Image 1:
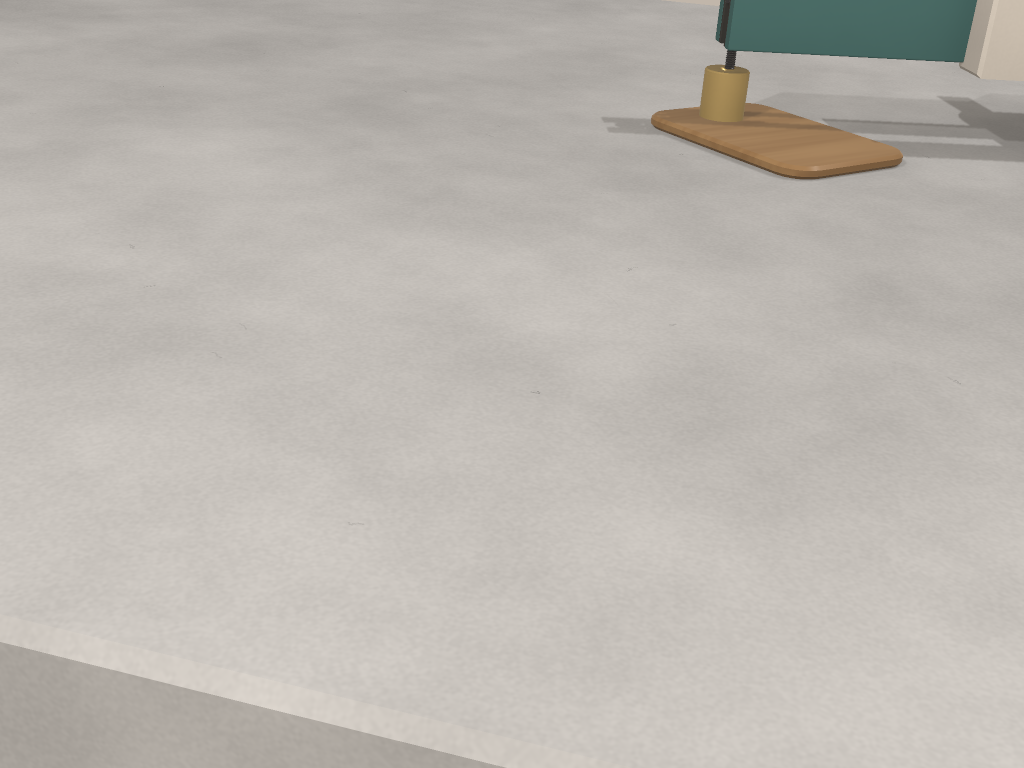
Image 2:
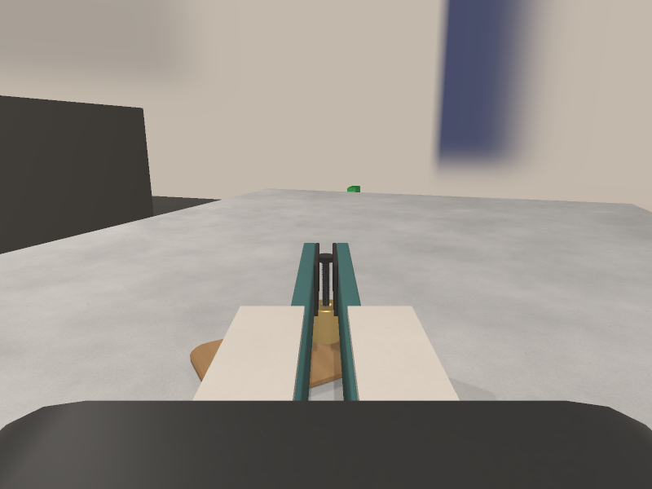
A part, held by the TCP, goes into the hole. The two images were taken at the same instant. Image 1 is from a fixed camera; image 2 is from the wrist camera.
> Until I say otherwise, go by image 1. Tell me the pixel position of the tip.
[729, 68]

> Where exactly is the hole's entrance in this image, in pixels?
[727, 69]

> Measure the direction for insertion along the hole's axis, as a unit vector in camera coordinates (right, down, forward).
[-0.06, 0.90, 0.44]

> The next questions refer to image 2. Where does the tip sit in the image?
[325, 304]

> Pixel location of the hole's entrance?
[326, 304]

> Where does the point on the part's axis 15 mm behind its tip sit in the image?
[325, 268]

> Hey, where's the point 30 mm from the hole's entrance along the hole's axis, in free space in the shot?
[326, 230]

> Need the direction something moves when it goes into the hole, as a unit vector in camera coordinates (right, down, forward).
[0.00, 0.97, 0.24]

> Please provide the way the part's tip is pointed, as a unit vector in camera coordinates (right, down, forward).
[0.00, 0.97, 0.24]

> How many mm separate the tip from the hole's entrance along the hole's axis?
0.2 mm

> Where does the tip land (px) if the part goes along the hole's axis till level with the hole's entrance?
[325, 305]

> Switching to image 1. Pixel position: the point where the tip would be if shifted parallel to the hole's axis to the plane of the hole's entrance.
[729, 69]
